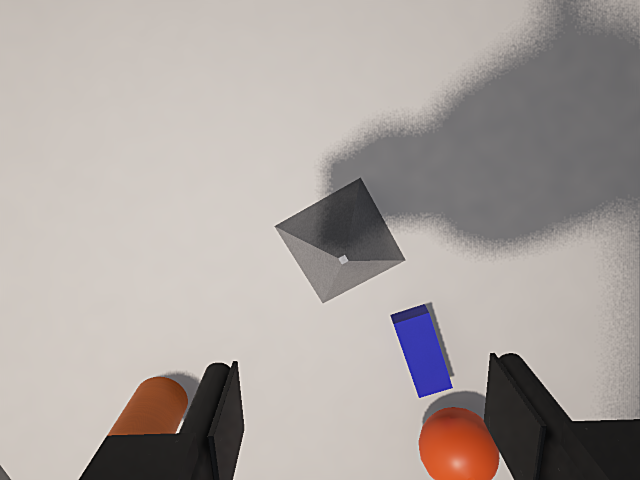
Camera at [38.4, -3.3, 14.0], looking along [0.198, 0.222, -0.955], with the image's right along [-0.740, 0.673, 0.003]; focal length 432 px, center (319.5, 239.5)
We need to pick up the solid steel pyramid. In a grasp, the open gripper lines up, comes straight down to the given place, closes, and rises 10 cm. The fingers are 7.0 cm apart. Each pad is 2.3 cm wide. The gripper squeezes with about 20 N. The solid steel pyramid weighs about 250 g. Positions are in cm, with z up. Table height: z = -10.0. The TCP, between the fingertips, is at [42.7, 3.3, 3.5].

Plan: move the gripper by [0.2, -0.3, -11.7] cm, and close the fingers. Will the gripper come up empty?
Yes.
